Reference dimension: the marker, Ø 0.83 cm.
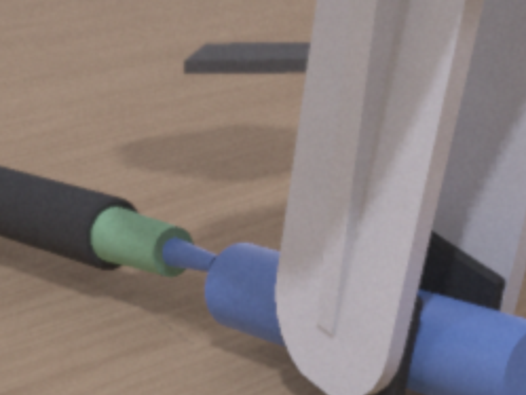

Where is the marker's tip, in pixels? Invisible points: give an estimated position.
[216, 264]
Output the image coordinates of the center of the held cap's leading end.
[237, 285]
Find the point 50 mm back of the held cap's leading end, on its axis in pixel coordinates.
[503, 366]
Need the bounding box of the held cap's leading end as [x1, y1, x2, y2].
[203, 242, 270, 327]
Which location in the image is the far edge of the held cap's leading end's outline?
[268, 294]
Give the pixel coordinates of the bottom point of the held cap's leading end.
[225, 326]
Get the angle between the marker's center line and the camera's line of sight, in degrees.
39 degrees
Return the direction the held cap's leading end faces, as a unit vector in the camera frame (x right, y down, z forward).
[-0.58, -0.02, 0.81]
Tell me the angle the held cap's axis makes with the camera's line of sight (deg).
40 degrees
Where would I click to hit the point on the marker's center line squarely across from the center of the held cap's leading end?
[241, 271]
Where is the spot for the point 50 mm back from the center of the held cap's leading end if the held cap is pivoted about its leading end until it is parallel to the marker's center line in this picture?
[503, 366]
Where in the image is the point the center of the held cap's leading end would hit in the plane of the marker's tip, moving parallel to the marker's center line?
[213, 277]
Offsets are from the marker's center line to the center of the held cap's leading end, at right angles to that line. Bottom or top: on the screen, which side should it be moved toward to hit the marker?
top
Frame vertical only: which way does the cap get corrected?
Toward the top
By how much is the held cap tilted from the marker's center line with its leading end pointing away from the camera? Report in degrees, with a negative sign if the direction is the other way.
0
